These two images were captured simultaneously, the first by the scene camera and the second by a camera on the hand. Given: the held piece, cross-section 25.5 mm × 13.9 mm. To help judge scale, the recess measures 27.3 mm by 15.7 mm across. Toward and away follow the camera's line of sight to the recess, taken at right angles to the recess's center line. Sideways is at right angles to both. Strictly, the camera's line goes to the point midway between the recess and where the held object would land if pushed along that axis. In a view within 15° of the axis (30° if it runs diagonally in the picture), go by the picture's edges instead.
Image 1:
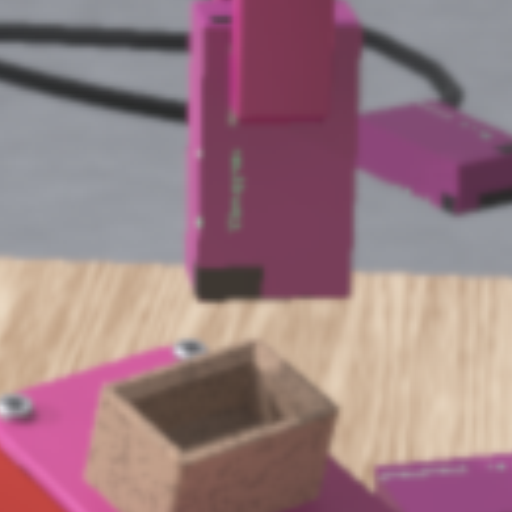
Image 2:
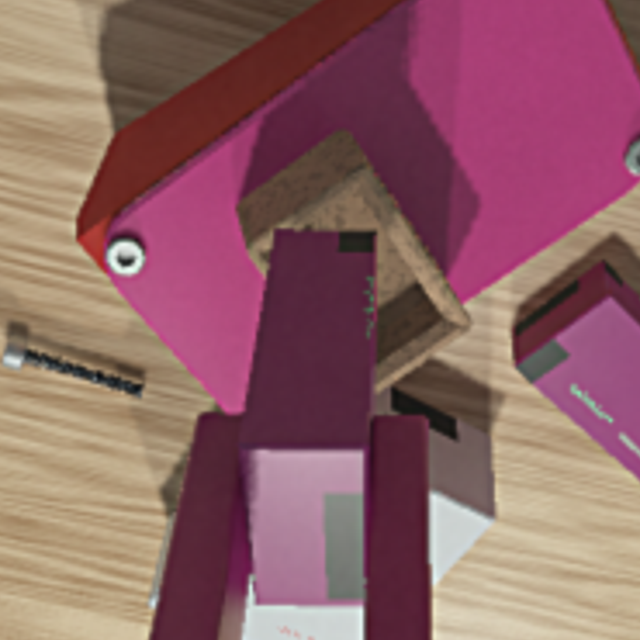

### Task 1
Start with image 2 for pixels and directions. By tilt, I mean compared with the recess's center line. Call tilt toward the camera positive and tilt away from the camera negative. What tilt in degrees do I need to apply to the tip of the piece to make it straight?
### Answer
-3°
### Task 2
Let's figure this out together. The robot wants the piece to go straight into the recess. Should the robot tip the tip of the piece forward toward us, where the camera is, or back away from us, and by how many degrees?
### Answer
Back away from us, 3 degrees.
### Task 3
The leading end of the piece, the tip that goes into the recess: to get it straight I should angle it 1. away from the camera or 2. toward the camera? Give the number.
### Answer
1
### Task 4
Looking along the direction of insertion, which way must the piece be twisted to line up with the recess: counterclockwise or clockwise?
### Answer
counterclockwise
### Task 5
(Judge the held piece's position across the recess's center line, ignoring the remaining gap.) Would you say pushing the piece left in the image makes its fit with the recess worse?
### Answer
Yes
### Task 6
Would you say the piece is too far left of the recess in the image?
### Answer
Yes
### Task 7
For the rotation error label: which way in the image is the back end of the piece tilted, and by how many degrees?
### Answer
Left, 14°
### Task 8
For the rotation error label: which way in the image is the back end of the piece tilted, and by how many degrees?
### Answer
Left, 14°
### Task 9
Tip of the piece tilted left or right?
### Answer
Right
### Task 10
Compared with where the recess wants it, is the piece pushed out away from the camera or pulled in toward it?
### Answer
Pulled in
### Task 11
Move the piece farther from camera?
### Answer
Yes
